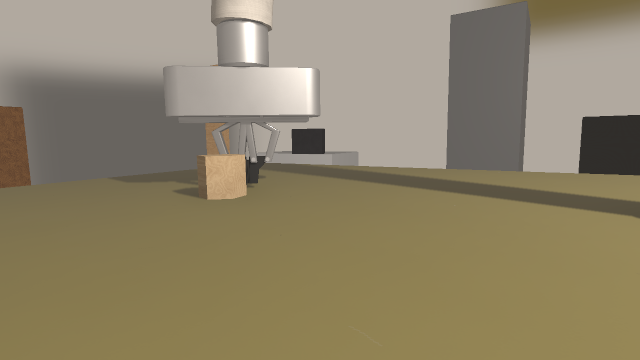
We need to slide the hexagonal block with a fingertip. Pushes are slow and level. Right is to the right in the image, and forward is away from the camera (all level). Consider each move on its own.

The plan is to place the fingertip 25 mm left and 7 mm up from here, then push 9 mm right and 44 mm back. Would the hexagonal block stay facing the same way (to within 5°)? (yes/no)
yes

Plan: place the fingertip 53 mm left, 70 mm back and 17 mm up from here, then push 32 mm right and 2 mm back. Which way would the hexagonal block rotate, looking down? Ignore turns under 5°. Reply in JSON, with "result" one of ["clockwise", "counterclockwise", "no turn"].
{"result": "counterclockwise"}

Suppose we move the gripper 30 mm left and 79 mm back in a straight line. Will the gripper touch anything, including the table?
Yes.

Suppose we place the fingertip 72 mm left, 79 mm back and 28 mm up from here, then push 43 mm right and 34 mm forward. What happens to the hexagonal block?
It slides, and turns clockwise by about 40° (seen from above).

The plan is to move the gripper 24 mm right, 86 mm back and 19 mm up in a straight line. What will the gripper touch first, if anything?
The hexagonal block
